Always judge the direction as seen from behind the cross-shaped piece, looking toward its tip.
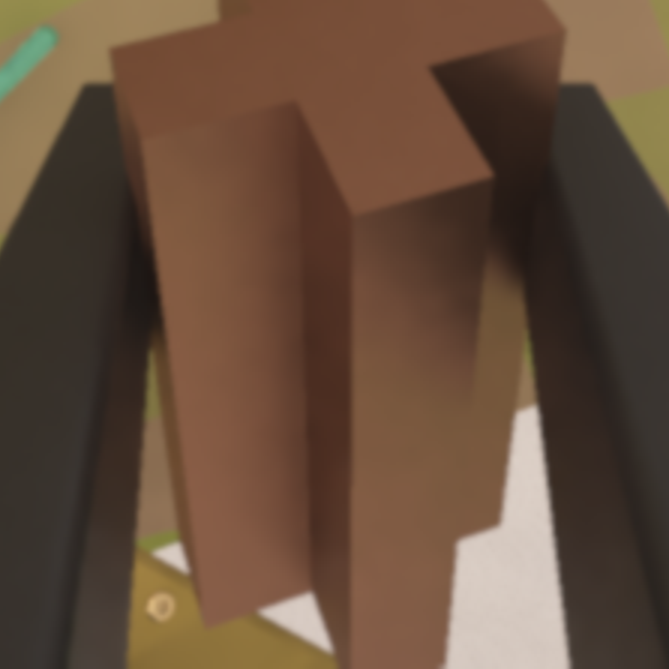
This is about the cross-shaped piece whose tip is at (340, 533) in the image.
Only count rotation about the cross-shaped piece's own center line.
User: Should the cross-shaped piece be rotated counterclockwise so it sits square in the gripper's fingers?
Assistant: no

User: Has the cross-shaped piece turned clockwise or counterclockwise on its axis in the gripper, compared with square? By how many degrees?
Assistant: counterclockwise, 19°
